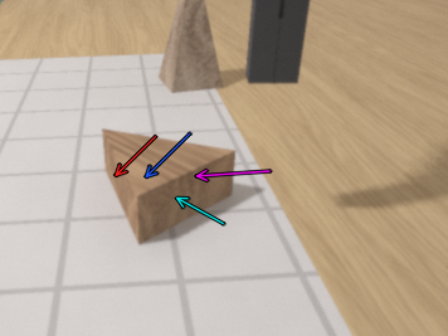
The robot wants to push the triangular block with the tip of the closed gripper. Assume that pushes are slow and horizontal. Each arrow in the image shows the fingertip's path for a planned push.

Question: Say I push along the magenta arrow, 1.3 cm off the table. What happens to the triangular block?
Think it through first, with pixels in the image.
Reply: The push goes from (270, 171) to (196, 176).
In the image, it goes mostly left.
The center of mass is at (157, 178).
The push's line passes through the center of mass.
Pushing left, through the center of mass, slides it with almost no turn.
Answer: It slides along with almost no turn.
